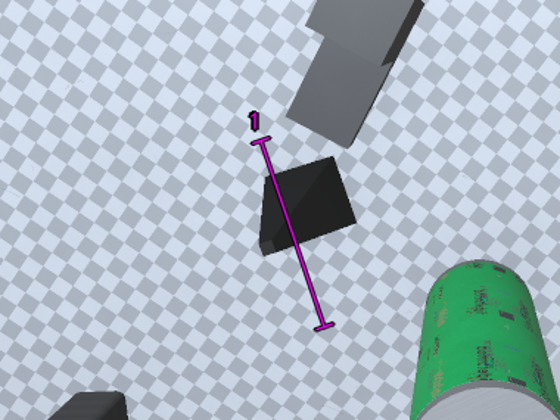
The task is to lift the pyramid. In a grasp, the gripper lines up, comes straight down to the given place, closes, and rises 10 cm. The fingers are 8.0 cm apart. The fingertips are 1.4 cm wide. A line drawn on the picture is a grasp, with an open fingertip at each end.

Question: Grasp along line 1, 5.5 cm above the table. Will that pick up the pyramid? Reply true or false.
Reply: true
